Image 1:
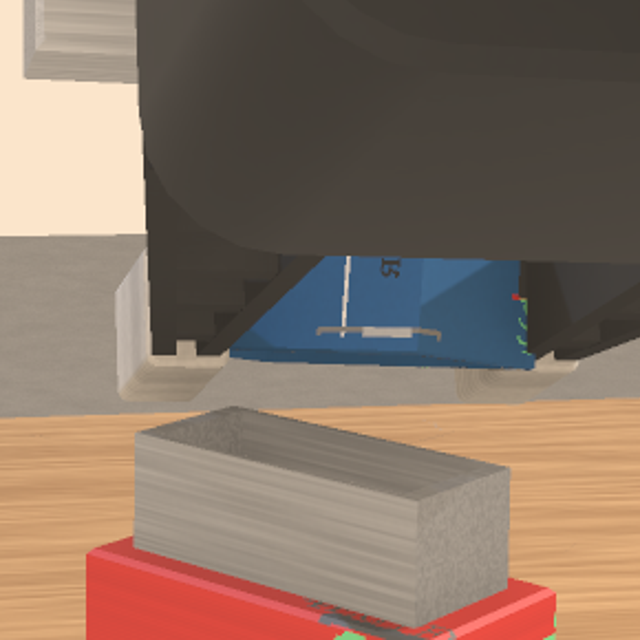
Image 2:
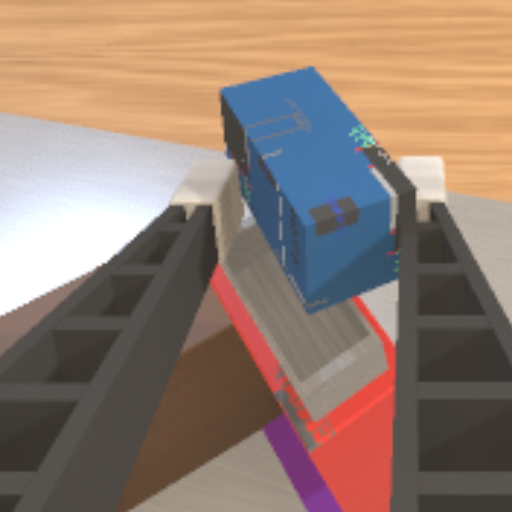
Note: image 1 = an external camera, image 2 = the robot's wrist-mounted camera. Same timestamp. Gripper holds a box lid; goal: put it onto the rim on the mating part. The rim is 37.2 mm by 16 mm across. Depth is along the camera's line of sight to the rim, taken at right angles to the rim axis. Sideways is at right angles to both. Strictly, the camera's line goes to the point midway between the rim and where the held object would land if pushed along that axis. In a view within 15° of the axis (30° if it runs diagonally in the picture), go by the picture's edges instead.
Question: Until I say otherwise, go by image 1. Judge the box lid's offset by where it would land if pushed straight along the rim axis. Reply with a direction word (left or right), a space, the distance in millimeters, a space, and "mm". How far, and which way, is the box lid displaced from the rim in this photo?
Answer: right 1.7 mm
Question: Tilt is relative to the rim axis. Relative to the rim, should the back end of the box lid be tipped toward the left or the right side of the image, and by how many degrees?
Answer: Toward the left side, 3.2 degrees
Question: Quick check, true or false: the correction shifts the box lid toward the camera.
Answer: True
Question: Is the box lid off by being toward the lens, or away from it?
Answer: Away from the lens, 10.9 mm.
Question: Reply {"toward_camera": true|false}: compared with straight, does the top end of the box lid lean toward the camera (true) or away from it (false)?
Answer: {"toward_camera": false}
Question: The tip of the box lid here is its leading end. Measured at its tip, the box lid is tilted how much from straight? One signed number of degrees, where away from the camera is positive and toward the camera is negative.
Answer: -15.7°
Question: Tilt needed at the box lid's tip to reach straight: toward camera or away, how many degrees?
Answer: Away, 15.7°
